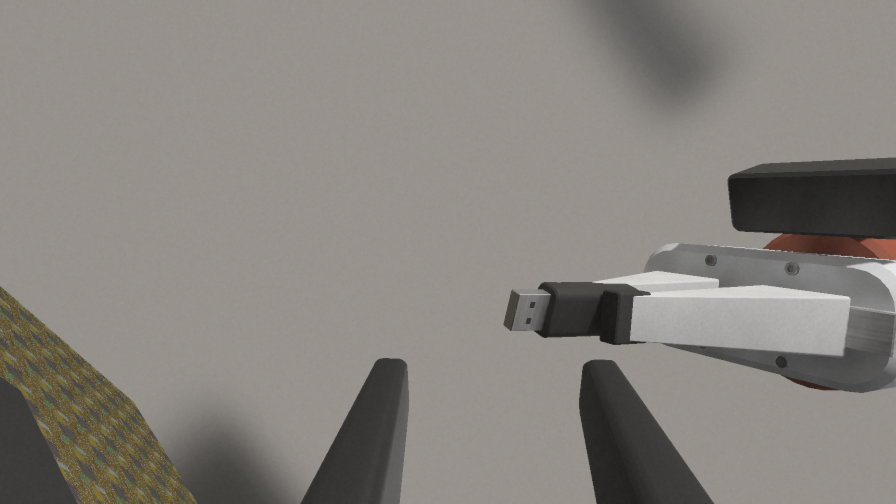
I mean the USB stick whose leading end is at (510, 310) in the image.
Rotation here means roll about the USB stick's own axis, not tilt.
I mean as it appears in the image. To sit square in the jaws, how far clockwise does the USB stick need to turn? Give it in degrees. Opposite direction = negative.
-14

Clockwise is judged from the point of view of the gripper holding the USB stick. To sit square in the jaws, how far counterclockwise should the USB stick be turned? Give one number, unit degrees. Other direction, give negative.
-14

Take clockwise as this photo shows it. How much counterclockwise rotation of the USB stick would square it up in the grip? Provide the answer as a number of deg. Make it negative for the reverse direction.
14

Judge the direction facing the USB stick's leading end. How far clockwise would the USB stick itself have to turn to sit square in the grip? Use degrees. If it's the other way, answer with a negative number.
-14
